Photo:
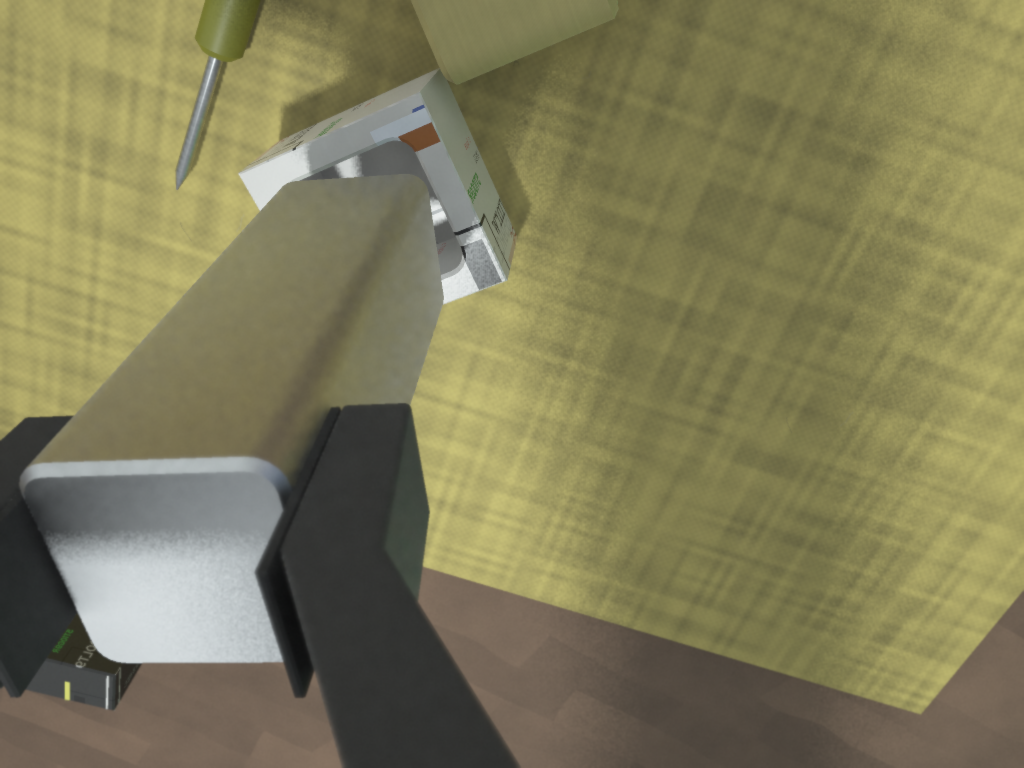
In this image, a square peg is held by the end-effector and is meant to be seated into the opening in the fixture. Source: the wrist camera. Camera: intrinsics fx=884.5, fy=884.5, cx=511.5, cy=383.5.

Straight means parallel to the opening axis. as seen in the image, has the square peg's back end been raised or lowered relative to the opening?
it's been lowered.
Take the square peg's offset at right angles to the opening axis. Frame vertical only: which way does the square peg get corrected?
Toward the bottom
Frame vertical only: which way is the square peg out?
Toward the top
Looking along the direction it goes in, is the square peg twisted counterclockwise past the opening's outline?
No.
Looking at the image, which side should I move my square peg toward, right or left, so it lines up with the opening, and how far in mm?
Left, 1.3 mm
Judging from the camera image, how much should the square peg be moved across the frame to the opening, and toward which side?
1.3 mm toward the left
